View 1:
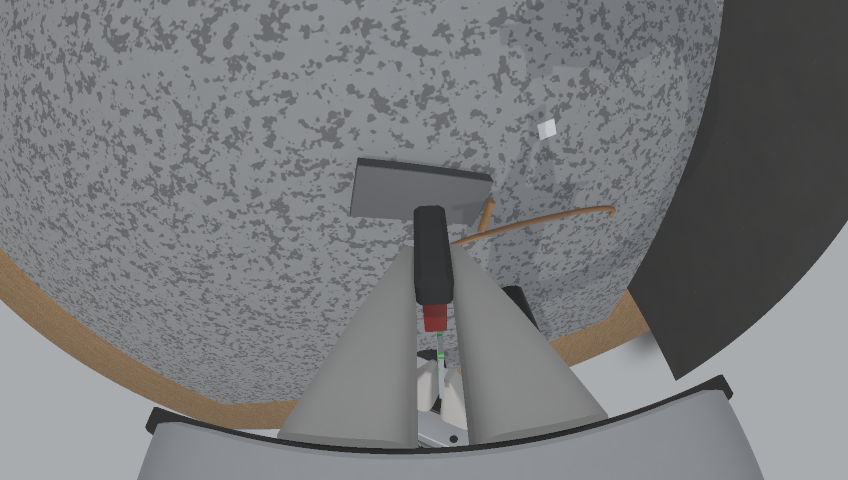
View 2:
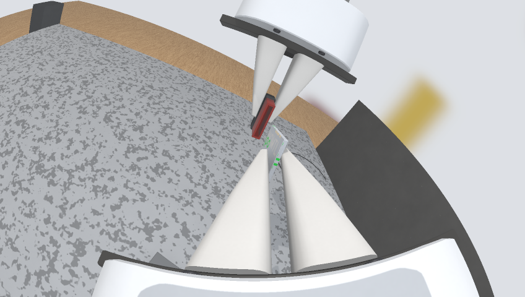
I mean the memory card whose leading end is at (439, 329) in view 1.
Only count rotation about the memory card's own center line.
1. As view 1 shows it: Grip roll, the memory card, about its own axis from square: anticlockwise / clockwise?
Anticlockwise

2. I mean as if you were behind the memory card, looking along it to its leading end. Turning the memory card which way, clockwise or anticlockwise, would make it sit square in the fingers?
Anticlockwise

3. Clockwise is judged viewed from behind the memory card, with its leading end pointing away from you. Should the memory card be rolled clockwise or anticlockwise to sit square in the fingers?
Anticlockwise

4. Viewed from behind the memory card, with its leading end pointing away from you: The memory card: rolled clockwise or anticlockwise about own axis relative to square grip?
Clockwise

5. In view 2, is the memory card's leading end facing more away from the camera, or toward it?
Away
